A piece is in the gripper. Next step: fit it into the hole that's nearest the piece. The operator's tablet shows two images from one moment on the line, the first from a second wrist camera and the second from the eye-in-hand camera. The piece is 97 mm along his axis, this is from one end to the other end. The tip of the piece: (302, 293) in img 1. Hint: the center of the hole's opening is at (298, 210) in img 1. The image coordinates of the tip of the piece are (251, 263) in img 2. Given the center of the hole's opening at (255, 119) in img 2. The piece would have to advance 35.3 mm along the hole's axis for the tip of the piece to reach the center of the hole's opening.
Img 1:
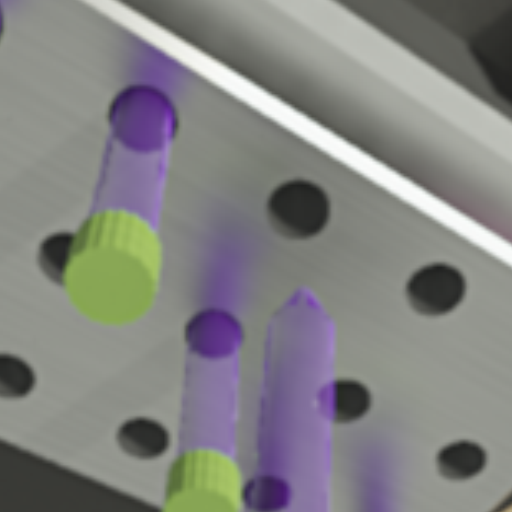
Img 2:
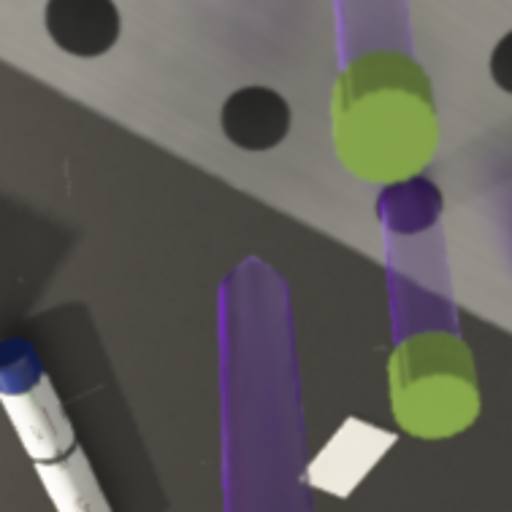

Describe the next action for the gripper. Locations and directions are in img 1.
Tilt the piece's rear end 3° to the right and 6° nearer to the camera, pivoting on its leading end. Shift the piece 0.4 cm further from the camera. Then slide it straight in.
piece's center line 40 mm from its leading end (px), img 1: (292, 475)
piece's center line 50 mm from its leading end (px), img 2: (266, 472)
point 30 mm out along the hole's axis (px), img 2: (253, 219)
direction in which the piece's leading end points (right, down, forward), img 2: [-0.05, -0.66, 0.75]
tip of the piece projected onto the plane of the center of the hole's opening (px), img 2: (254, 142)
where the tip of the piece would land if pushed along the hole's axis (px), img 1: (300, 188)

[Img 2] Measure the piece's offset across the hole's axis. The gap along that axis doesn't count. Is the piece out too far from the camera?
Yes

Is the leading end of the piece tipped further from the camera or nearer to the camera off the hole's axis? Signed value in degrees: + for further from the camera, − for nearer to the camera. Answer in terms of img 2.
6

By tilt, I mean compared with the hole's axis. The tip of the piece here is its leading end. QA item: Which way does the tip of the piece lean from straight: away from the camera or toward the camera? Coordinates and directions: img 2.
The tip leans 6° away from the camera.
